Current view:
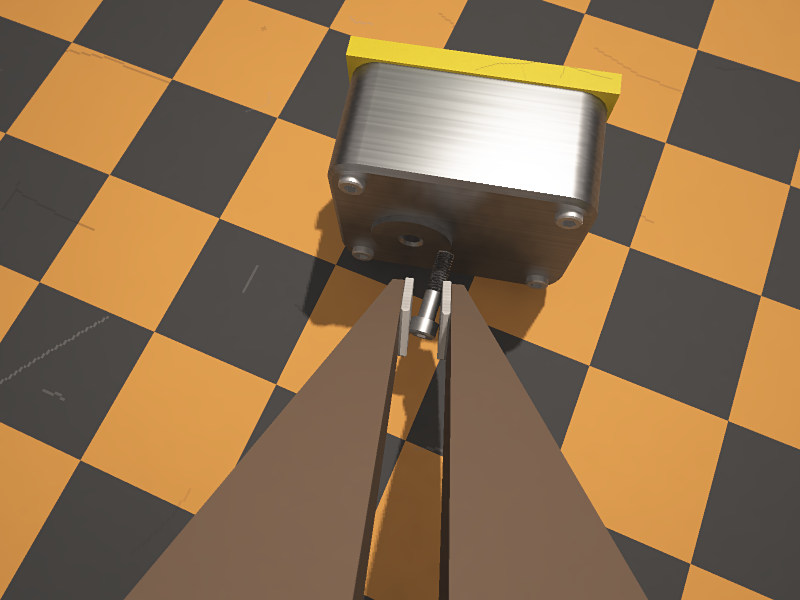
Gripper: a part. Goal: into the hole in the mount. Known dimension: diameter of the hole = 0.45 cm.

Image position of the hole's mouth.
[410, 240]
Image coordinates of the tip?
[446, 253]
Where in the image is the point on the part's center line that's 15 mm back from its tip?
[426, 316]
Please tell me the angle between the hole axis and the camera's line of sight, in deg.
66°
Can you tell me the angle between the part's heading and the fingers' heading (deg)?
49°
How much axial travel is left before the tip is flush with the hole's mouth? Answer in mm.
2.1 mm
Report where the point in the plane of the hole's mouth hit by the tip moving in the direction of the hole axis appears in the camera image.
[447, 245]
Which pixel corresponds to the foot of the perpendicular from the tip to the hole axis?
[409, 248]
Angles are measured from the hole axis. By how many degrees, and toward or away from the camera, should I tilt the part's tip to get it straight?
6 degrees, away from the camera.
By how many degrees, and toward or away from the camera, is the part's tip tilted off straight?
6 degrees, toward the camera.
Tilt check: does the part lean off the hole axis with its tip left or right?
Right
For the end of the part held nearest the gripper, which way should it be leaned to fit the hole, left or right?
right
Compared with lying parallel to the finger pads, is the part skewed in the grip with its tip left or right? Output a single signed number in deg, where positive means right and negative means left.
12
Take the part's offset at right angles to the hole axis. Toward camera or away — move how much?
1.0 mm away from the camera.
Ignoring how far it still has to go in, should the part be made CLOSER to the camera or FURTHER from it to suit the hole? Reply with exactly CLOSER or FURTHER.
FURTHER
